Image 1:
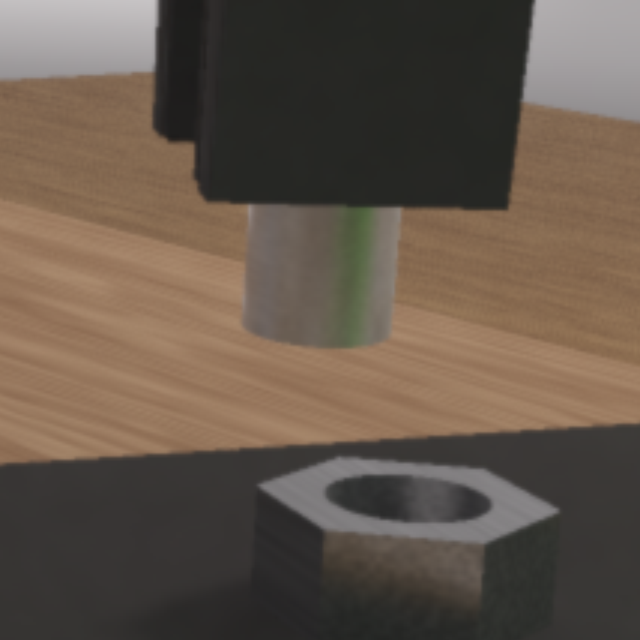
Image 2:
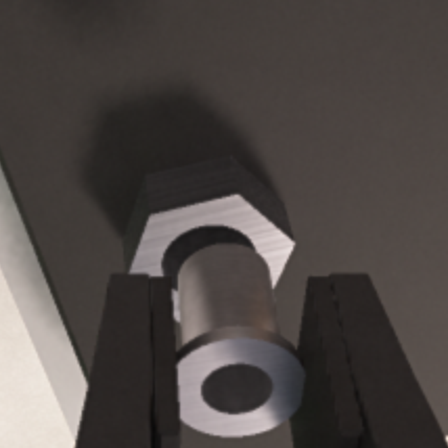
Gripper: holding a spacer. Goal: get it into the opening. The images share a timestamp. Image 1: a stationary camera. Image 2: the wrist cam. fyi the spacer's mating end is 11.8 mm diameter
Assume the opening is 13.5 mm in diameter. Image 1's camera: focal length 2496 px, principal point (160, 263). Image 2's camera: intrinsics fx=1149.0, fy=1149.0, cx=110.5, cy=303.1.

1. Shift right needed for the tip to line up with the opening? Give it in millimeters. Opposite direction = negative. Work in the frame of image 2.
-1.5
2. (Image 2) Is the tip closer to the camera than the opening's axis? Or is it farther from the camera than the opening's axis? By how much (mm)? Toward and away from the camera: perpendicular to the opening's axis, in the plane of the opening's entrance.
Closer, 8.3 mm
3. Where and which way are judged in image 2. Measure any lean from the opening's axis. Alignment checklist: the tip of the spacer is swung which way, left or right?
right
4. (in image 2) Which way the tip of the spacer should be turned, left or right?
It should be turned to the left.
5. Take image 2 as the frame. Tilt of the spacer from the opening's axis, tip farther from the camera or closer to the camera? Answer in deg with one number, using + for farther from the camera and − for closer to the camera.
1
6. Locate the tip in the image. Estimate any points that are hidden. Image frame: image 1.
(315, 328)
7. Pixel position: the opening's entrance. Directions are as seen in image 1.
(407, 498)
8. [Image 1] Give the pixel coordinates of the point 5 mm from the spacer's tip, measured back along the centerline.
(320, 265)
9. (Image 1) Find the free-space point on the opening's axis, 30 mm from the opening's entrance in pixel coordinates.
(435, 124)
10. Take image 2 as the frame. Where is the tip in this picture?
(224, 279)
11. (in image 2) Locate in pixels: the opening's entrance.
(209, 263)
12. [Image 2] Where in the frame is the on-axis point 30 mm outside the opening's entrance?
(235, 420)
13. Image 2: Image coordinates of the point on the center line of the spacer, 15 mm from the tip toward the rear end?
(233, 362)
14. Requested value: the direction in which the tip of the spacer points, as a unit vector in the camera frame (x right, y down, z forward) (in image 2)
[0.00, -0.66, 0.75]
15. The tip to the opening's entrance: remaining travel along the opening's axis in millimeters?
13.7 mm
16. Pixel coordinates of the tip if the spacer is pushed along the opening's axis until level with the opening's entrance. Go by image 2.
(212, 214)
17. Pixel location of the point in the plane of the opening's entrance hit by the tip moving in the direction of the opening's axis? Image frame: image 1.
(304, 497)
